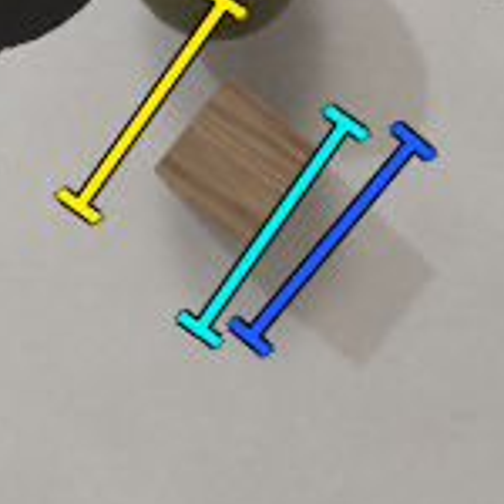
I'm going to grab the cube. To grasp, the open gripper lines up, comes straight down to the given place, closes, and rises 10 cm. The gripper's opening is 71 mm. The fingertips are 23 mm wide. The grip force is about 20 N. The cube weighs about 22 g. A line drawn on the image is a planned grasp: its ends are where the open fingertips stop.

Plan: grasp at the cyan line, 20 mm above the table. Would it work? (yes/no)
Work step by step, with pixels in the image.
Open fingertips: (199, 329) and (345, 122)
Way in: clear.
The fingers overlap it by 13 mm from their tips.
Width at the pads: 33 mm
Once gripped, the pads press on it head-on.
Weight: about 22 g
Center of mass: (239, 164), 14 mm horizontally from the middle of where it's gripped
The pads can hold that.
Answer: yes
